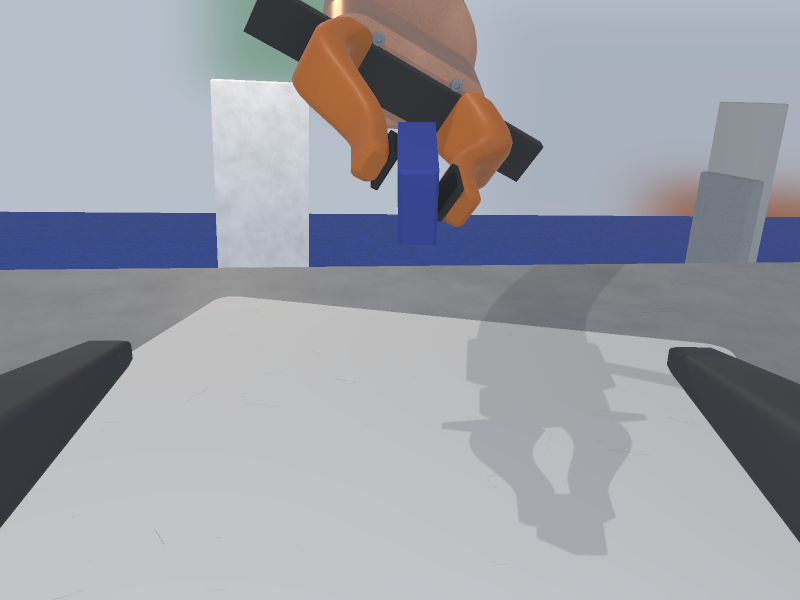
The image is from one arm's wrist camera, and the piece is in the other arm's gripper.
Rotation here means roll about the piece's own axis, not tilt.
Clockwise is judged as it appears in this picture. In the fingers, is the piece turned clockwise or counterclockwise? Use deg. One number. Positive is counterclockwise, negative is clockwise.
31
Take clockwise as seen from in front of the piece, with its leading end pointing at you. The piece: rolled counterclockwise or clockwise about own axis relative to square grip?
counterclockwise
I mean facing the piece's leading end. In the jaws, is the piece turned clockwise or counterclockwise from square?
counterclockwise
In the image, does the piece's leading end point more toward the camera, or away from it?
toward
